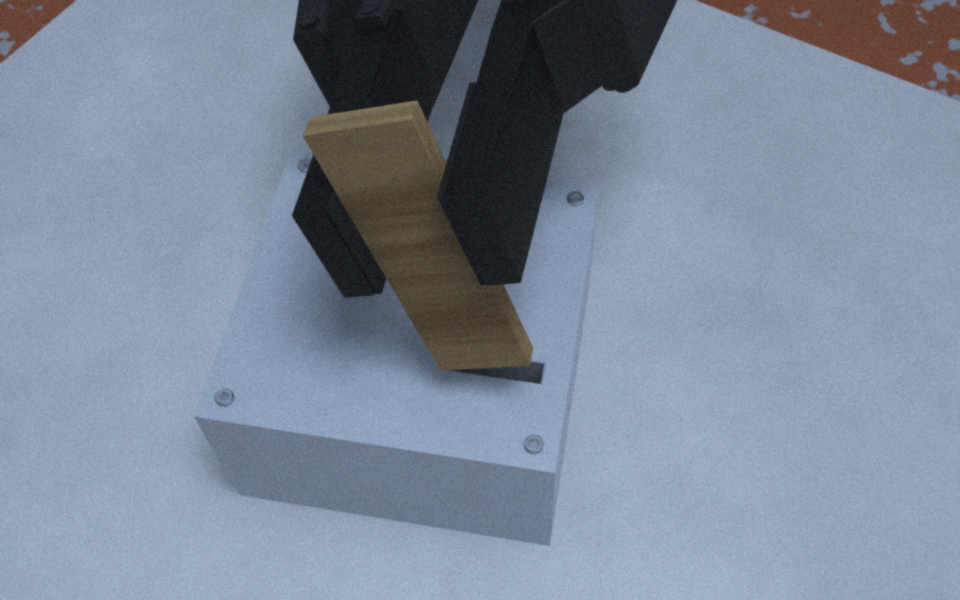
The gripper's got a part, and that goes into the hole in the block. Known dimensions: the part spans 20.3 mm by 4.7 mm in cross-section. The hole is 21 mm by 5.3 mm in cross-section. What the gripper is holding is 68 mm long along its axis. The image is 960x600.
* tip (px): (486, 359)
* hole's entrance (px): (496, 366)
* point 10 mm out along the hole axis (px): (495, 343)
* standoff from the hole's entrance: 13.2 mm
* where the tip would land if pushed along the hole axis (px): (488, 389)

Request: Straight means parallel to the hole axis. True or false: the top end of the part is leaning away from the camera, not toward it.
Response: True

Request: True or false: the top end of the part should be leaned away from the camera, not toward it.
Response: False

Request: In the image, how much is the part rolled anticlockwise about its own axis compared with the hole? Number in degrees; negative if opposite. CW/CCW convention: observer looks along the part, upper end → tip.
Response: 1

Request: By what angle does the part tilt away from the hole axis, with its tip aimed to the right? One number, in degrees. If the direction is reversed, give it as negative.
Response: 17

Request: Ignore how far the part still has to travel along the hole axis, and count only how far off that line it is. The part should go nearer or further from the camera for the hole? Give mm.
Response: Further, 5.7 mm.

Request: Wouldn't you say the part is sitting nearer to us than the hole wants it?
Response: Yes

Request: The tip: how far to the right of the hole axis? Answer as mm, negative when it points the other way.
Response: -2.1
